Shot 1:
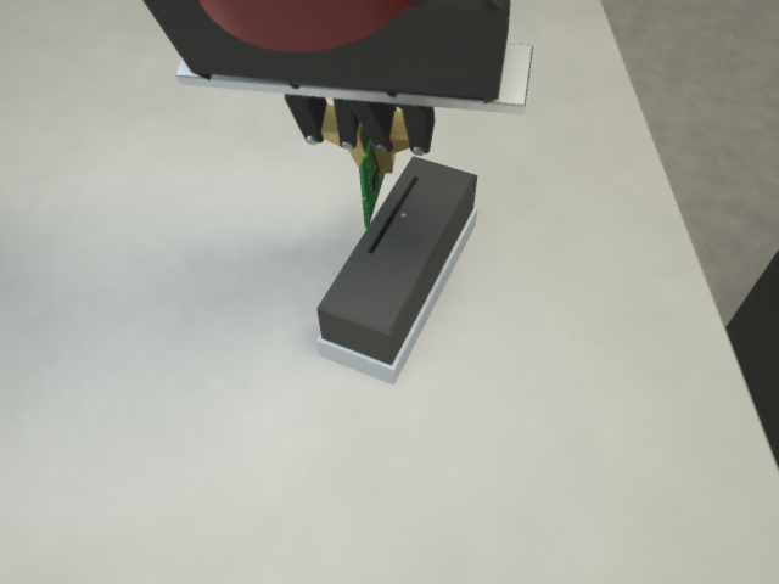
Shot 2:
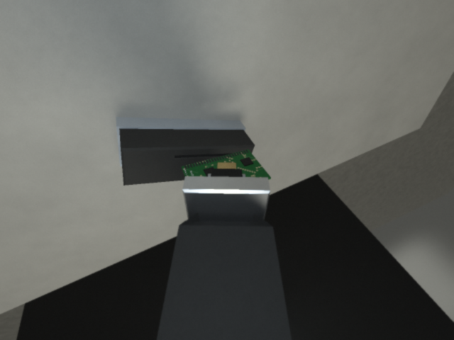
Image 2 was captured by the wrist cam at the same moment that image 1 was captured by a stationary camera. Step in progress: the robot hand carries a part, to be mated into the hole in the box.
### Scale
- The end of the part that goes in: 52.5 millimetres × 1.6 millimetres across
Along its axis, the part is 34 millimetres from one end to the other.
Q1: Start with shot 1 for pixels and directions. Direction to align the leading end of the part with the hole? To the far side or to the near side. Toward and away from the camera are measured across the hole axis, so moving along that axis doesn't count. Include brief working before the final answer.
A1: Shot 1: leading end at [379, 188], hole at [394, 212]
Shot 2: leading end at [216, 158], hole at [208, 155]
Let g be the gap along the axis, d the offset away from shot 1's camera, and s the offset to the right in shot 1
s ≈ -7.0 mm
In shot 1 it looks 11.4 mm out along the axis: 0.68 g + 0.73 d + 0.01 s = 11.4
In shot 2 it looks 4.3 mm across the axis (right is positive): 1.0 d - 0.08 s = 4.3
Solving: g = 12.9 mm, d = 3.7 mm
Final answer: Near side

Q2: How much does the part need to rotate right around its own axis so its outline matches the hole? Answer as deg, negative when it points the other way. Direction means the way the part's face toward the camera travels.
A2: -13

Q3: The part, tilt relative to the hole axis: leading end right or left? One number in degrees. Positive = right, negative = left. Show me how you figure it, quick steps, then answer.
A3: Leading end at [379, 188]
10 mm back along its center line: [378, 171]
If it were straight, that would be at [378, 172]
The difference has a component of 0.6 px left
At about 2.23 px/mm, that's 0.6 / 2.23 = 0.3 mm
Its tail end leans asin(0.3 / 10) = 2° that way, so its leading end points right
Final answer: 2

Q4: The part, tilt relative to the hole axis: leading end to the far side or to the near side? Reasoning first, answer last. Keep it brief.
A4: If it were straight, the part would be seen about 45° from end-on
It's seen about 48° from end-on
Its tail end leans 48 - 45 = 3° to the far side, so its leading end points to the near side
Final answer: Near side
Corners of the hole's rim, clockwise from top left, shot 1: [414, 175], [419, 177], [373, 253], [368, 251]
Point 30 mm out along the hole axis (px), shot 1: [394, 165]
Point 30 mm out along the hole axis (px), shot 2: [221, 182]
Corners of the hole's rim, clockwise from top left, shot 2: [175, 156], [238, 153], [238, 155], [175, 158]
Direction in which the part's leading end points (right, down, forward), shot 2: [-0.39, -0.63, 0.67]
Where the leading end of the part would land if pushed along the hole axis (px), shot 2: [211, 147]
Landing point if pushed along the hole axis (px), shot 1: [379, 207]

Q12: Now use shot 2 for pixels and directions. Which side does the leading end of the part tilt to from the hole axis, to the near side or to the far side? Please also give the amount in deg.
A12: Far side, 1 degree

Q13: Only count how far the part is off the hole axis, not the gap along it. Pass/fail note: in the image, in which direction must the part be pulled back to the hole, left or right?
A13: Left

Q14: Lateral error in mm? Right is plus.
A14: 4.4 mm
